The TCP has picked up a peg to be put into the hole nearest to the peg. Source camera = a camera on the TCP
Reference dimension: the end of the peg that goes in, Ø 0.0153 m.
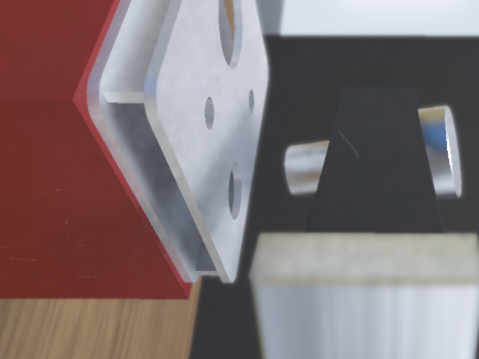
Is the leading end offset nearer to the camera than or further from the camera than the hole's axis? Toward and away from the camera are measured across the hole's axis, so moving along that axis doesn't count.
further

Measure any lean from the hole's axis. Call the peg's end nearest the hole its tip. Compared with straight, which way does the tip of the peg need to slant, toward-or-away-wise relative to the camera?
Toward the camera

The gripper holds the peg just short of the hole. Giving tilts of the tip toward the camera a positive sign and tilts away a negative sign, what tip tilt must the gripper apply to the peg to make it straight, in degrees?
+12°

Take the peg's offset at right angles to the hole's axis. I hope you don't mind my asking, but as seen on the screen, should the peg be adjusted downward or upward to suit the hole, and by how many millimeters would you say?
Downward, 5.7 mm

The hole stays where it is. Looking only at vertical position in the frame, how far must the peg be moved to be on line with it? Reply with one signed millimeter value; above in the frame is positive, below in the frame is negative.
-5.7 mm

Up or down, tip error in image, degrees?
Down 7°

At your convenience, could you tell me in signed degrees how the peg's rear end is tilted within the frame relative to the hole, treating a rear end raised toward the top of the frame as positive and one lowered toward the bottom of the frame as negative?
+7°

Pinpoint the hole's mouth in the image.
(235, 191)

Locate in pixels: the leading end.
(294, 171)

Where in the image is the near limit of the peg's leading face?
(285, 172)

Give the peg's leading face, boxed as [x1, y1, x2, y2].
[284, 146, 303, 197]

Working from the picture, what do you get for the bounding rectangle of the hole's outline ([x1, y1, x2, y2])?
[228, 163, 241, 219]

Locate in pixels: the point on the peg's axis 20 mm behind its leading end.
(360, 163)

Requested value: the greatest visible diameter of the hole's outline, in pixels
56 px

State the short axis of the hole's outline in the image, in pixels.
13 px

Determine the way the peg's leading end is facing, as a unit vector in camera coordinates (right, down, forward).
[-0.97, 0.13, 0.20]

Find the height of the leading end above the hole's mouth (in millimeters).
15.5 mm

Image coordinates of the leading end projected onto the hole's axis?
(290, 191)

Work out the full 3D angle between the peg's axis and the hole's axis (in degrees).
14°
